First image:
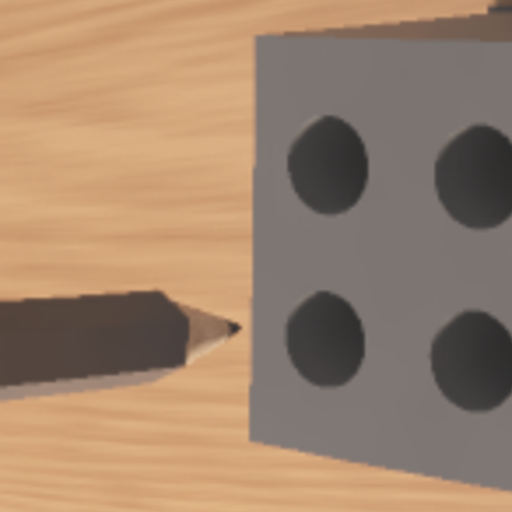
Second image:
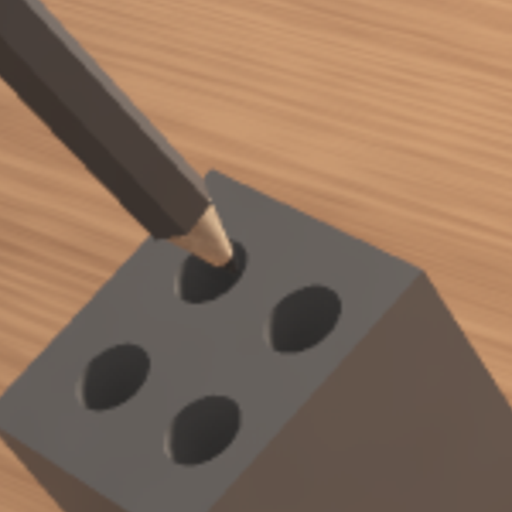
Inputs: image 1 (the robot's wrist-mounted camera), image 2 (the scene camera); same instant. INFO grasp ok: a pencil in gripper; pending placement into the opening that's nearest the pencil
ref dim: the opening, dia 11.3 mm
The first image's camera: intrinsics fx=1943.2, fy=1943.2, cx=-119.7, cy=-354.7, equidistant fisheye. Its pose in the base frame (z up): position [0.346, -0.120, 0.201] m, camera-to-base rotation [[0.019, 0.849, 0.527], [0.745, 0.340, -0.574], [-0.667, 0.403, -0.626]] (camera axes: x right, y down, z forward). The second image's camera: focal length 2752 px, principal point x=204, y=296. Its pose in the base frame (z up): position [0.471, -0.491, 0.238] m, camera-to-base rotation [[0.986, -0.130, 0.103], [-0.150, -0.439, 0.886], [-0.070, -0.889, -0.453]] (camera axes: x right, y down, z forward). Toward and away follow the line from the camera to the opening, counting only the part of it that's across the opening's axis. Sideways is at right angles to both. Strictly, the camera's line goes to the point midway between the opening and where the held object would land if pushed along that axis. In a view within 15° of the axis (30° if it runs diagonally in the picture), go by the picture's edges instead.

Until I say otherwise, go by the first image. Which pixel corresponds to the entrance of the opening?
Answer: x=324, y=339

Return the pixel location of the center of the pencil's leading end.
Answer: x=237, y=327

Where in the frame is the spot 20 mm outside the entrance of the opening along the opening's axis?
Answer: x=209, y=371

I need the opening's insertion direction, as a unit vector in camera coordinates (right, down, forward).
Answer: [0.76, 0.09, 0.64]

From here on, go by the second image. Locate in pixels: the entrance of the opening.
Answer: x=302, y=319

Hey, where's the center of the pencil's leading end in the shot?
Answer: x=236, y=271

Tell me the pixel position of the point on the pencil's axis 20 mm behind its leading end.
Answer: x=151, y=180

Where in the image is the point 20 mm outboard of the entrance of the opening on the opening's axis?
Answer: x=235, y=222

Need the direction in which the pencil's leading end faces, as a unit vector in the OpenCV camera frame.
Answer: [0.53, 0.55, 0.65]

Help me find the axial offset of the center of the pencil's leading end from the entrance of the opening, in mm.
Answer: 14.8

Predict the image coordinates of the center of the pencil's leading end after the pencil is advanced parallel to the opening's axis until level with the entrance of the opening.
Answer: x=286, y=341

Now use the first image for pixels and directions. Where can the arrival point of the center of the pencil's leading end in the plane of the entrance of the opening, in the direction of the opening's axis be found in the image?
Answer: x=321, y=306

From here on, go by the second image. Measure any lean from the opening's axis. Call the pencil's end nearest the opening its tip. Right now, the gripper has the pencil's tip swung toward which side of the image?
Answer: Right

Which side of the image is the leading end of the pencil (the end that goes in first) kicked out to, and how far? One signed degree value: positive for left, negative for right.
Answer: -6°

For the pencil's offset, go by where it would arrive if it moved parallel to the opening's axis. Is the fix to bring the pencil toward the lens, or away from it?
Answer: Away from the lens, 1.7 mm.

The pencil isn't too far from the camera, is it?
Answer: No, it isn't.

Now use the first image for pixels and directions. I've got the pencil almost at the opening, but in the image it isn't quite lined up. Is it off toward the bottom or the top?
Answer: top
